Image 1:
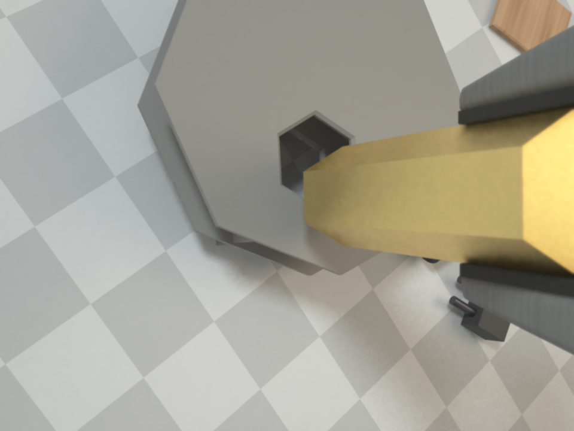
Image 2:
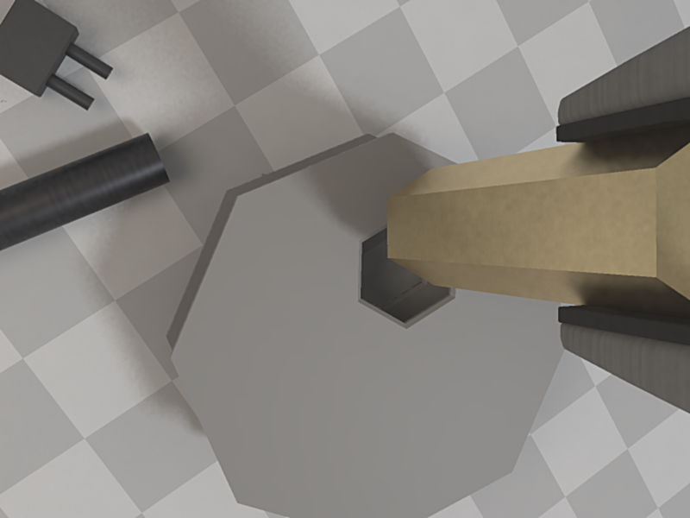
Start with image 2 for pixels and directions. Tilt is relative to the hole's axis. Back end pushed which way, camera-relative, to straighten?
Toward the camera.
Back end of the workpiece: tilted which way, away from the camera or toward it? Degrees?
Away from the camera, 2.3°
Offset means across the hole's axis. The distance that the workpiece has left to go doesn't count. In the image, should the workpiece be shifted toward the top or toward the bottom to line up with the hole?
Toward the bottom
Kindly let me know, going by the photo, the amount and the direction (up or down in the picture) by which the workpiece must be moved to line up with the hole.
Down, 10 mm
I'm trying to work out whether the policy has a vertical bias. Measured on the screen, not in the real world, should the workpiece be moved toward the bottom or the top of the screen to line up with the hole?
Bottom
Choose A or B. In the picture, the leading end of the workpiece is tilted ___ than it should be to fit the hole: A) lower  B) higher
A
